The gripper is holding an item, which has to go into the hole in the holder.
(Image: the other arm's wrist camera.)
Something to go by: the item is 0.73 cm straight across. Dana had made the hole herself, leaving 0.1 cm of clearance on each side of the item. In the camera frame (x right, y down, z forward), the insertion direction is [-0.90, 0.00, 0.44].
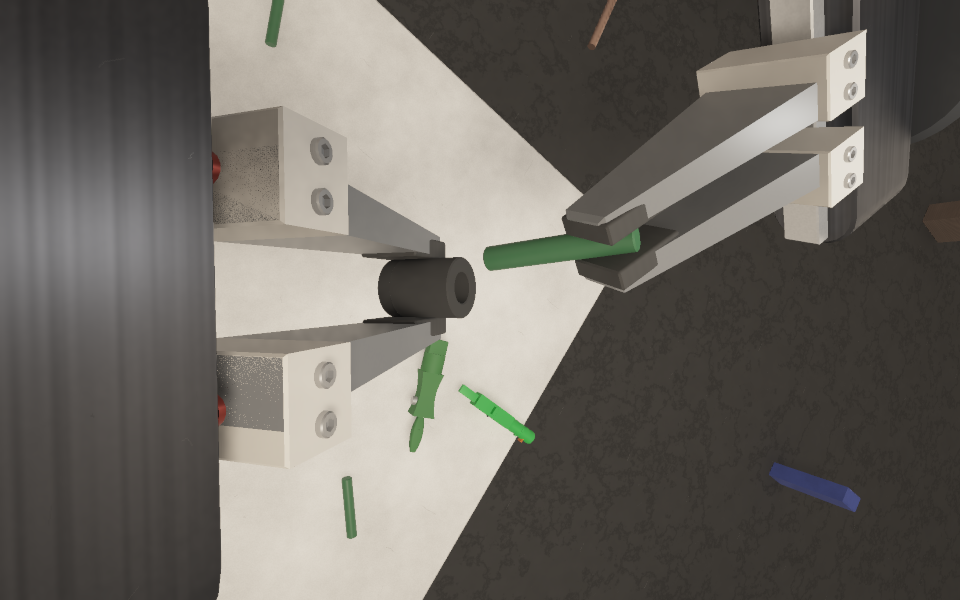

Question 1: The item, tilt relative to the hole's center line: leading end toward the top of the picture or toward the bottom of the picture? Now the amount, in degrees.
Down, 5 degrees
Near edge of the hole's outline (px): [455, 288]
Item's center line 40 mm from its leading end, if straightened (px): [627, 253]
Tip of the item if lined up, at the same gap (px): [480, 287]

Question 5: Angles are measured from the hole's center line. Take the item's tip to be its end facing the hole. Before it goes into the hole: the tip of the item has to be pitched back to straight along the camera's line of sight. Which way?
Toward the lens
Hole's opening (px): [462, 287]
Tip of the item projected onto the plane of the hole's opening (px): [470, 259]
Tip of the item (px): [488, 258]
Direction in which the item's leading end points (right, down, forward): [-0.86, 0.08, 0.50]
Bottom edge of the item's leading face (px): [489, 269]
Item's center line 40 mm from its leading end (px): [624, 239]

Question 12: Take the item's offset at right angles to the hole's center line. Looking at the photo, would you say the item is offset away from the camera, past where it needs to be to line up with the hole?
Yes

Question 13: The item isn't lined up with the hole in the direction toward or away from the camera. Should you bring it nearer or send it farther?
Nearer
